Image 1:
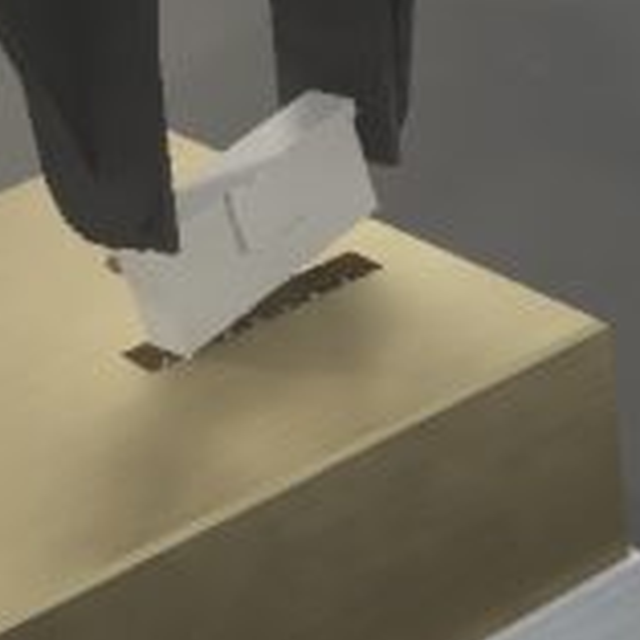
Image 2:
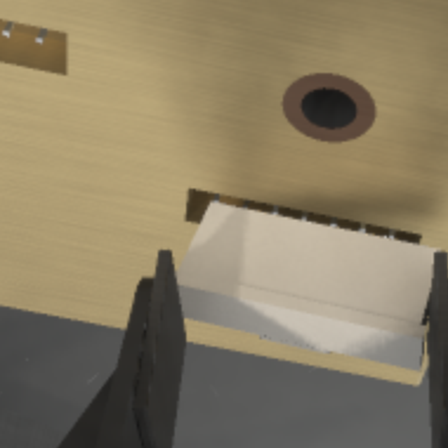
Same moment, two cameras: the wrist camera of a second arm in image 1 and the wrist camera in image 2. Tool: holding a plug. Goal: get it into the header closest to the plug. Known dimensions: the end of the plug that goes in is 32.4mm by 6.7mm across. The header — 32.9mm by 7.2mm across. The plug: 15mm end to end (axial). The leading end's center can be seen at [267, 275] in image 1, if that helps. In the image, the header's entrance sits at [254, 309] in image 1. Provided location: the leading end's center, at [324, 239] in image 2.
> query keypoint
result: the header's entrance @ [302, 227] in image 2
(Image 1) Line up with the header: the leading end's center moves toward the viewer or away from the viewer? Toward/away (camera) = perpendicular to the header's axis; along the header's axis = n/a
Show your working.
Image 1: leading end at [267, 275], header at [254, 309]
Image 2: leading end at [324, 239], header at [302, 227]
Let g be the gap along the axis, d the offset away from image 1's camera, and s the offset to the right in image 1
s ≈ 2.1 mm
In image 1 it looks 3.6 mm out along the axis: 0.9 g + 0.44 d = 3.6
In image 2 it looks 1.0 mm out along the axis: 0.77 g - 0.55 d + 0.32 s = 1.0
Solving: g = 2.5 mm, d = 3.0 mm
So: toward

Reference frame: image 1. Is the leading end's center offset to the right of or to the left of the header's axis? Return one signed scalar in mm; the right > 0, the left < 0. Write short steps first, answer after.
Leading end at [267, 275], header at [254, 309]
Gap along the axis ≈ 2.5 mm
Pushed straight in, it lands at [270, 295]
Its miss has a component of 18.4 px to the right
Scale that way ≈ 8.55 px/mm
Offset = 18.4 / 8.55 = 2.2 mm
So: 2.2

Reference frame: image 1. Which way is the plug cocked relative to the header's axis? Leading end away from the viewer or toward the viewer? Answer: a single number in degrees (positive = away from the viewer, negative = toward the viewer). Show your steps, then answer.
Leading end at [267, 275]
10 mm back along its center line: [243, 204]
If it were straight, that would be at [252, 198]
The difference has a component of 3.2 px toward the viewer
At about 3.43 px/mm, that's 3.2 / 3.43 = 0.9 mm
Its rear end leans asin(0.9 / 10) = 5° that way, so its leading end points away from the viewer
So: 5

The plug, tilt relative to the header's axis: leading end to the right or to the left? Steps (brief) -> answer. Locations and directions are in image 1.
Leading end at [267, 275]
10 mm back along its center line: [243, 204]
If it were straight, that would be at [252, 198]
The difference has a component of 10.3 px to the left
At about 8.73 px/mm, that's 10.3 / 8.73 = 1.2 mm
Its rear end leans asin(1.2 / 10) = 7° that way, so its leading end points to the right
So: right

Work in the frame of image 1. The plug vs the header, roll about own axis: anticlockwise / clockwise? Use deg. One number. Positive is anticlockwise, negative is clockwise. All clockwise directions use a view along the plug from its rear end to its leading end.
10

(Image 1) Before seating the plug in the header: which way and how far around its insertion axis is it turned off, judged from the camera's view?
counterclockwise 10°
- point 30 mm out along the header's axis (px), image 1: [209, 70]
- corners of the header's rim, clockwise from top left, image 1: [119, 354], [350, 250], [385, 266], [151, 374]
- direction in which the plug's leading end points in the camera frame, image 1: [0.25, 0.75, 0.61]
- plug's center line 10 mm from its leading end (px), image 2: [303, 295]
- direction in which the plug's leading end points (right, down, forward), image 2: [0.25, -0.68, 0.68]
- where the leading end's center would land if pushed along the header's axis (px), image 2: [327, 225]
